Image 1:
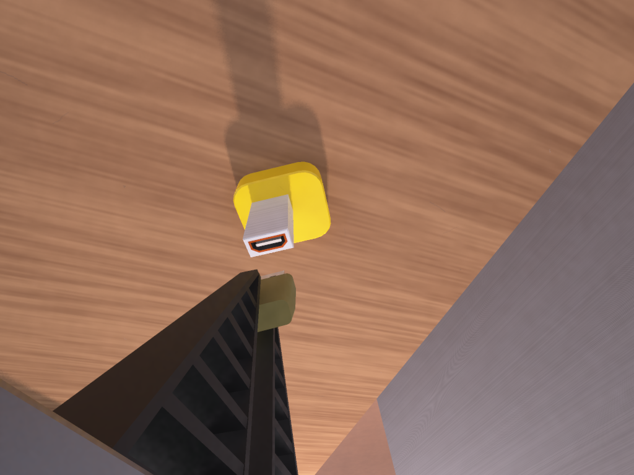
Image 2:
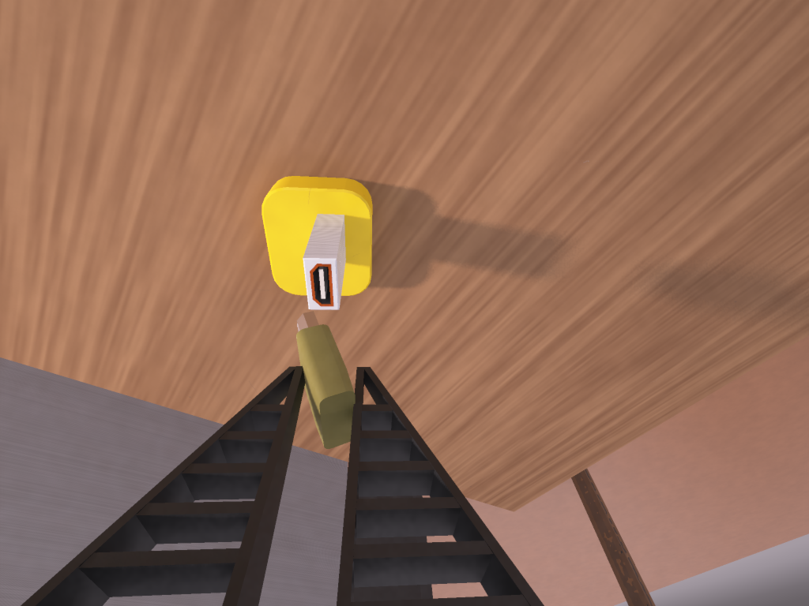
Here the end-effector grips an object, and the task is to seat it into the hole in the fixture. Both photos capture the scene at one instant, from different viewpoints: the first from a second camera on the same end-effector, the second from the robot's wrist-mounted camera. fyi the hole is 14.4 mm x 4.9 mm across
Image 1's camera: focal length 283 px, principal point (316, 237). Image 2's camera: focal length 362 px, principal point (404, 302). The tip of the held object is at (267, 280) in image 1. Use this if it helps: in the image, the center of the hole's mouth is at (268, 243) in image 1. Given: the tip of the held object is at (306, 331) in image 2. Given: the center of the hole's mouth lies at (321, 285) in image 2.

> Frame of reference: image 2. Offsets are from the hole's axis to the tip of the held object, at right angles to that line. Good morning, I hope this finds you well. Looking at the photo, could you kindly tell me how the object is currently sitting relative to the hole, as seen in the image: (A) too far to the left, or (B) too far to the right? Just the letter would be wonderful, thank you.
A
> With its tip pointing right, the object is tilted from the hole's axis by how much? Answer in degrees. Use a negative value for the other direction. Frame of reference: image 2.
-21
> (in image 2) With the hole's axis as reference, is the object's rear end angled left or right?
right
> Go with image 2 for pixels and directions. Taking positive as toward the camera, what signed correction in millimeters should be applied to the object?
+1 mm
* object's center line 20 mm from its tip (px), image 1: (259, 304)
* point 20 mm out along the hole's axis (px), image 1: (265, 274)
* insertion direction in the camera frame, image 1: [-0.08, -0.54, 0.84]
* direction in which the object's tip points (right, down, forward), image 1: [-0.06, -0.20, 0.98]
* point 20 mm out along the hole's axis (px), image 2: (313, 325)
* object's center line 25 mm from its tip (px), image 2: (332, 405)
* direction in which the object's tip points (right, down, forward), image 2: [-0.42, -0.60, 0.68]
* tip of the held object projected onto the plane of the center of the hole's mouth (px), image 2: (317, 286)
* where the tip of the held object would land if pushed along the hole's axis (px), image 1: (270, 246)
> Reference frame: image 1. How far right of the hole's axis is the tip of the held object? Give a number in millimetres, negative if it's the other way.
+1
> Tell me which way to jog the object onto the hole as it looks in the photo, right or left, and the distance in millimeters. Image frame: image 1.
Left, 1 millimeter
